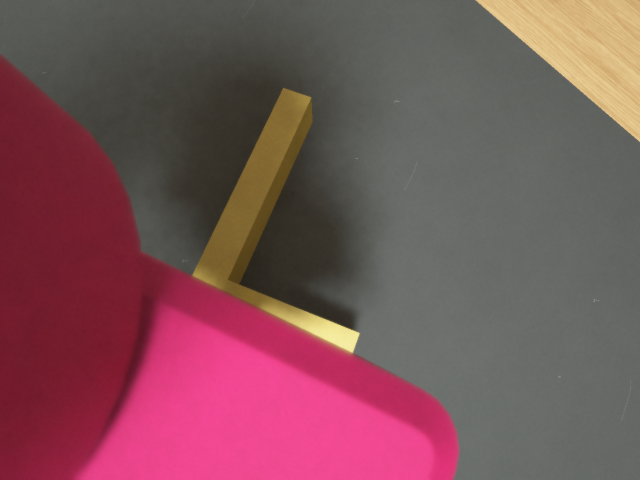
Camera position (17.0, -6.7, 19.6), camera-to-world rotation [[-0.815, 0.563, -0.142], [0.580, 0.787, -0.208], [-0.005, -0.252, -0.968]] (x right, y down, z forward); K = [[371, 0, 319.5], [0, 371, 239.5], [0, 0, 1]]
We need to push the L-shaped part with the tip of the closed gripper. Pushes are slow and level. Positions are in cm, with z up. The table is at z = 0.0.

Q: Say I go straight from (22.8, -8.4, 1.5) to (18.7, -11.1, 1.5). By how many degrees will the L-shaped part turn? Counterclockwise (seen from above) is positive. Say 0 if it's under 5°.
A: 0

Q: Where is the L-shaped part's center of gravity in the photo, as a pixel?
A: (265, 240)
